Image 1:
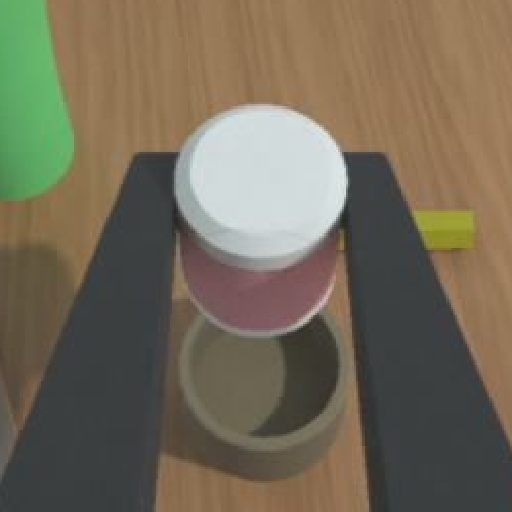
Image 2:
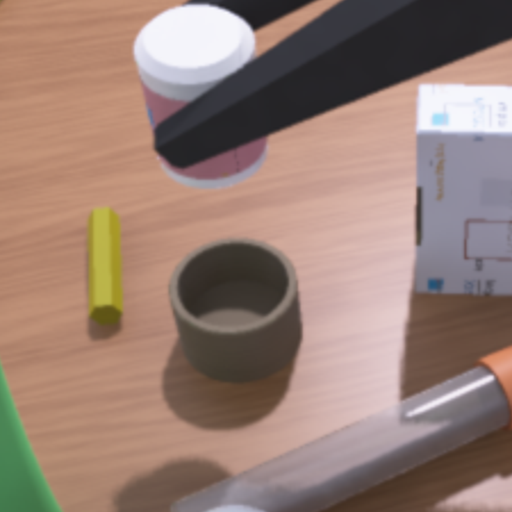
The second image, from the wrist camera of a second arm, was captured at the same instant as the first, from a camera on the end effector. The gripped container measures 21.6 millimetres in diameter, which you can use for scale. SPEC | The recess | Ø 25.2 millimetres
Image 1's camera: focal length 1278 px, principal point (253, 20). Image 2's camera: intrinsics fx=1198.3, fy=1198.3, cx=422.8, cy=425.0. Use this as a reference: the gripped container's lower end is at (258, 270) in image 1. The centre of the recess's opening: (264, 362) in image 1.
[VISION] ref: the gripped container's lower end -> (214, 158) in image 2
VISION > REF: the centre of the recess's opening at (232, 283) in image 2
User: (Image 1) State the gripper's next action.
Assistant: It's lined up and straight, so push it straight in.
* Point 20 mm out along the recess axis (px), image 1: (265, 315)
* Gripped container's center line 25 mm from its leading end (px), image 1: (260, 186)
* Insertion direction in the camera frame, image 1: [0.00, 0.58, 0.82]
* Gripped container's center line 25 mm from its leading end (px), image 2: (196, 54)
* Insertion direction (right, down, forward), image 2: [-0.01, 0.57, 0.82]
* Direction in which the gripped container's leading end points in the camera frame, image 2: [-0.01, 0.57, 0.82]
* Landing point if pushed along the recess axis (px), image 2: (237, 286)
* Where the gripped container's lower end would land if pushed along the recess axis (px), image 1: (257, 367)
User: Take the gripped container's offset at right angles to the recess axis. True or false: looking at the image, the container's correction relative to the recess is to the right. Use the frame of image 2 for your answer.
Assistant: False
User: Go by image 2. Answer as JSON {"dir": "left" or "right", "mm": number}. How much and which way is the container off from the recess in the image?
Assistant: {"dir": "right", "mm": 0.8}
